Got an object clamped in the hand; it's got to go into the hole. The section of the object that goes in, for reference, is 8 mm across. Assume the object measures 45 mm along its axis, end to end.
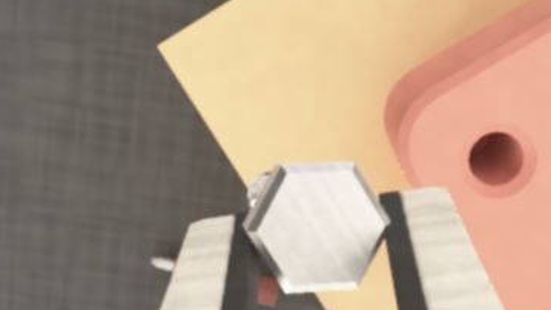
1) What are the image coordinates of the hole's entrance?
[498, 161]
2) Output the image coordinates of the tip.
[273, 196]
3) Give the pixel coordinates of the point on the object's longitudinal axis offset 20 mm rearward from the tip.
[290, 207]
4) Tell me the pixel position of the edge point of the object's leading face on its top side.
[272, 171]
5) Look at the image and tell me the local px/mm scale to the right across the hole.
6.6
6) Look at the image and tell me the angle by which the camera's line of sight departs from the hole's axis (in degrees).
17.0
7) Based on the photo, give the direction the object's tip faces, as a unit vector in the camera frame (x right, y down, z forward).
[-0.17, -0.07, 0.98]
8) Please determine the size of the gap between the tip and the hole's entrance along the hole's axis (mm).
1.0
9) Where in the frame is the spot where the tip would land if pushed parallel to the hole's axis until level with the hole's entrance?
[273, 194]
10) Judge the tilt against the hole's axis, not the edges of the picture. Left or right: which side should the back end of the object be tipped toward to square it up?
Left
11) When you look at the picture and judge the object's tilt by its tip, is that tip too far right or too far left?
The tip is too far left.
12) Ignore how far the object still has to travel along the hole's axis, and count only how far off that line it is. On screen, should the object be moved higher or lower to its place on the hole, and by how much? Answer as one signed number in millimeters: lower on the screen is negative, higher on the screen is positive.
+5.1 mm
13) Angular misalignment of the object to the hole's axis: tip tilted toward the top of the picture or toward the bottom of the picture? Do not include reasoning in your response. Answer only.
Down
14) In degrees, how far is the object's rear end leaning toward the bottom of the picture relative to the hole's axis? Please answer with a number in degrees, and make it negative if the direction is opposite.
-10.1
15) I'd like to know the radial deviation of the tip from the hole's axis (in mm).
34.2
